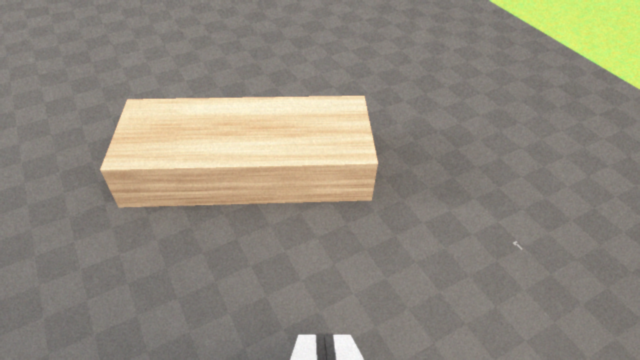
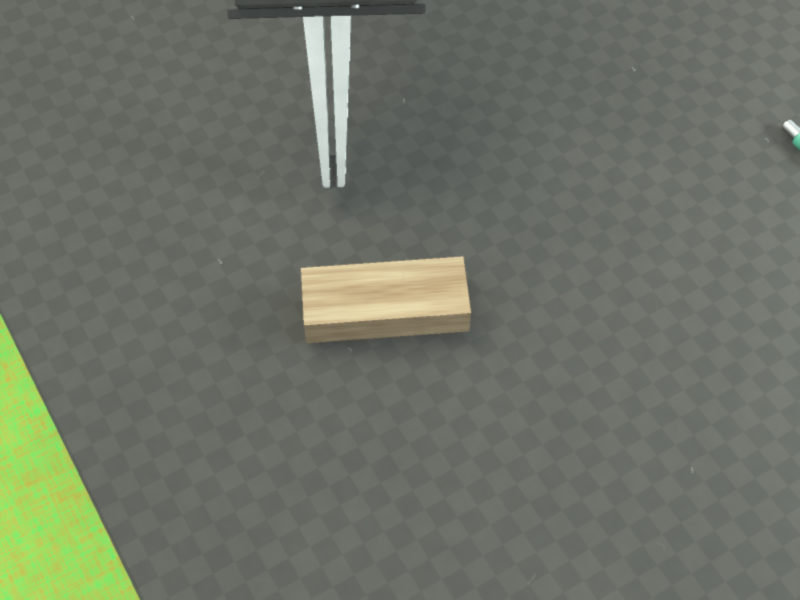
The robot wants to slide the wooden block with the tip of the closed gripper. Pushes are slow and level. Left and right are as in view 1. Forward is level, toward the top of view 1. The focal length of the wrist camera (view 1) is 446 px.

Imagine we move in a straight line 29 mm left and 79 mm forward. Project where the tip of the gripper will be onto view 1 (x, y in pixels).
(247, 146)

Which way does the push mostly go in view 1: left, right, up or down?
up

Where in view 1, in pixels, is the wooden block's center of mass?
(247, 148)

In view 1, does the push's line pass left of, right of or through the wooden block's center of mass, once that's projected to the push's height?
Through it

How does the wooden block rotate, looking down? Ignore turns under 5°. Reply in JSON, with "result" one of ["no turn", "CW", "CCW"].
{"result": "no turn"}

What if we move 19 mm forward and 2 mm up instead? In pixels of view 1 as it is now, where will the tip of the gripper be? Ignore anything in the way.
(323, 282)

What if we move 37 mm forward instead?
(323, 235)
